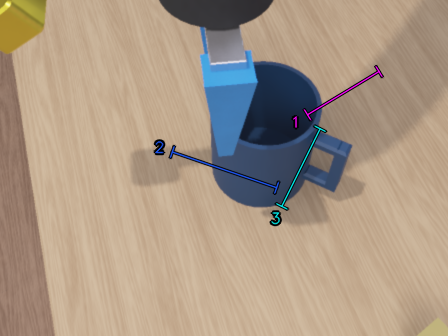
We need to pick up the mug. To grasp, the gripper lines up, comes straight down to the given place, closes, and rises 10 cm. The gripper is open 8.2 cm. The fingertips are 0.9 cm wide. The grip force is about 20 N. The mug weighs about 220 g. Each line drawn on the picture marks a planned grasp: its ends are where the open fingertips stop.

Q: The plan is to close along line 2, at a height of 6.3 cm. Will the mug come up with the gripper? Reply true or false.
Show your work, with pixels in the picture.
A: Open fingertips: (172, 151) and (276, 187)
Way in: clear.
Between the pads: nothing. They close 0.6 cm to the side of it.
Answer: false
